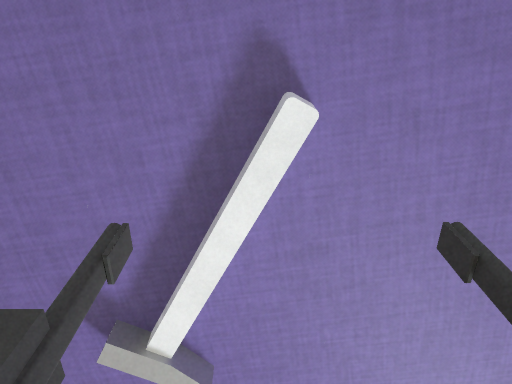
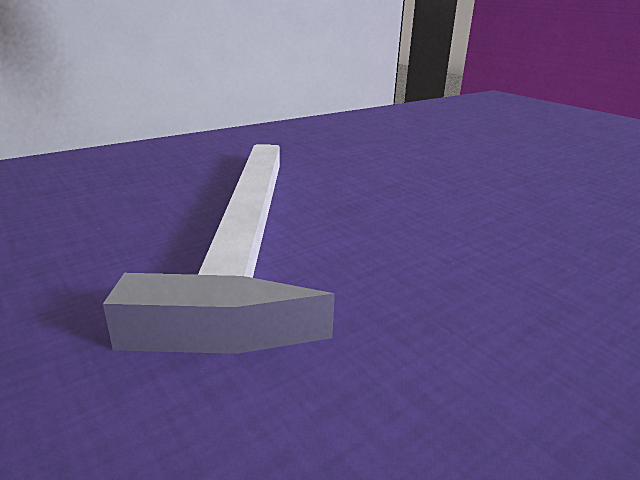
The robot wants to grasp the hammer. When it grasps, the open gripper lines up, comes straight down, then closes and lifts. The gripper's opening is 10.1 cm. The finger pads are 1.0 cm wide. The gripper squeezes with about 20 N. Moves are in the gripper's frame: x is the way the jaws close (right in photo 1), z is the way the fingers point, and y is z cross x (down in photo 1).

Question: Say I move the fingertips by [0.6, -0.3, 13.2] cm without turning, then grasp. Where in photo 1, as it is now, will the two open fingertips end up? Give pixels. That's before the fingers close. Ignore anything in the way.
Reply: [202, 124] and [356, 124]

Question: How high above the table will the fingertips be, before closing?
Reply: 1.1 cm

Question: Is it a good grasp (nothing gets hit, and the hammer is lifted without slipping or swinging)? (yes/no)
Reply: no
